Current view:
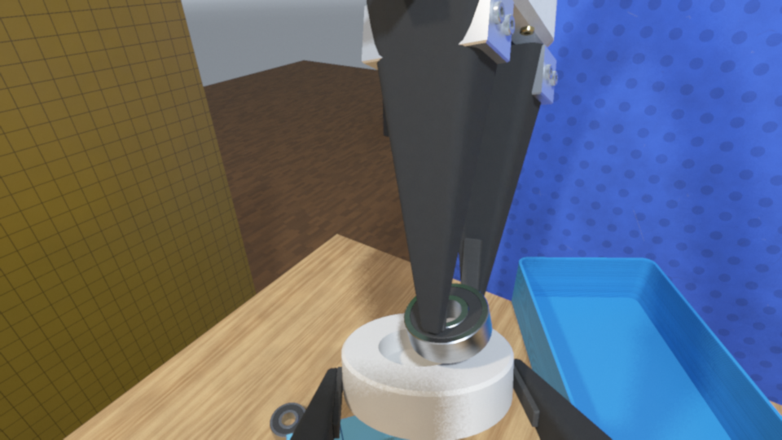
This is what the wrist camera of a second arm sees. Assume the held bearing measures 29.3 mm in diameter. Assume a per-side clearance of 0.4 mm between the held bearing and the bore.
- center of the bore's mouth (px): [418, 345]
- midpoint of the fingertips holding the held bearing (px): [453, 320]
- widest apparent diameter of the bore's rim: 81 px
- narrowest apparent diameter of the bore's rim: 38 px
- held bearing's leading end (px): [449, 329]
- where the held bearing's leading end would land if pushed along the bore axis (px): [449, 353]
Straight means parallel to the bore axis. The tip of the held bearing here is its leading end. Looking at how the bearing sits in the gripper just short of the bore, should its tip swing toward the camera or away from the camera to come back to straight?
Its tip should swing 20.9° toward the camera.
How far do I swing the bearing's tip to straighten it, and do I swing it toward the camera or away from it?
20.9°, toward the camera
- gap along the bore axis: 9.2 mm
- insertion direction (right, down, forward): [0.02, 0.99, 0.17]
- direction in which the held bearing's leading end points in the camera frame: [0.24, 0.84, 0.48]
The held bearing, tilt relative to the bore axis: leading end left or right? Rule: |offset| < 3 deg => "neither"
right
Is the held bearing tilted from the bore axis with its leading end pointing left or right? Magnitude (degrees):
10.7 deg right
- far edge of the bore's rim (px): [419, 328]
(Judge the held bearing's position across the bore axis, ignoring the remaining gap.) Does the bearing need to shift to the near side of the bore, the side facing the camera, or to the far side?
far
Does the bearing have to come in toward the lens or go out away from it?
out
